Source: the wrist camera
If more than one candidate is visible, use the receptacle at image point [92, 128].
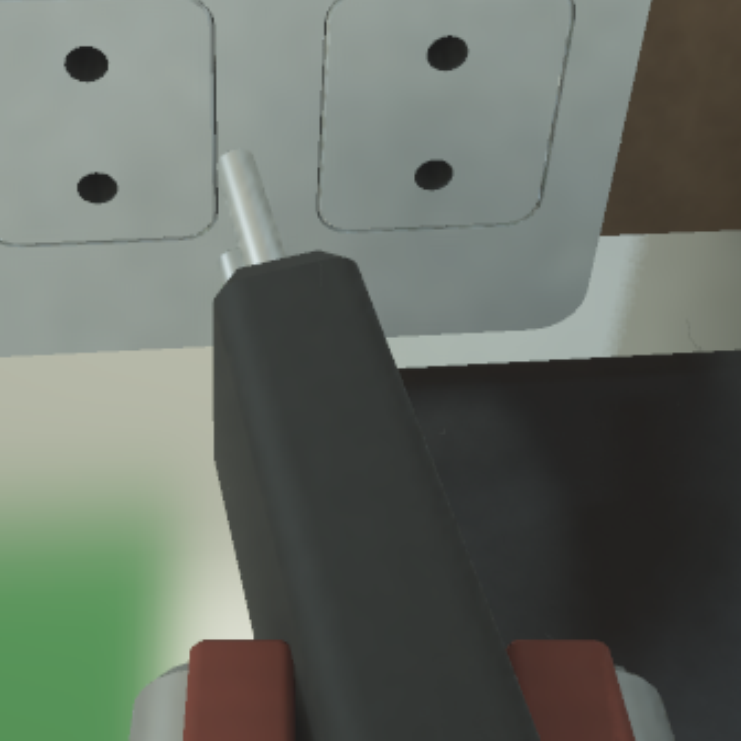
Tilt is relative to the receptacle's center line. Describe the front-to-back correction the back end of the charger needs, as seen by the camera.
Leaning toward the camera
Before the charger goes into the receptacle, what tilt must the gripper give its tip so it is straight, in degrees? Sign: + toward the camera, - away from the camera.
-11°
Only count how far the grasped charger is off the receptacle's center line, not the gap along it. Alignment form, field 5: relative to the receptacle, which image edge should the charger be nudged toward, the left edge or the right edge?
Left edge
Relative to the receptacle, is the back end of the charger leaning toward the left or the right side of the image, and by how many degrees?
Toward the right side, 13 degrees
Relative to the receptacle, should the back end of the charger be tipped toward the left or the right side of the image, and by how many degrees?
Toward the left side, 13 degrees
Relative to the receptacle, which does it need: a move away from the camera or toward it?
toward
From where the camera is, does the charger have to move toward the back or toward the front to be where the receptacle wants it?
front
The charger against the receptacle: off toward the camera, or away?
away
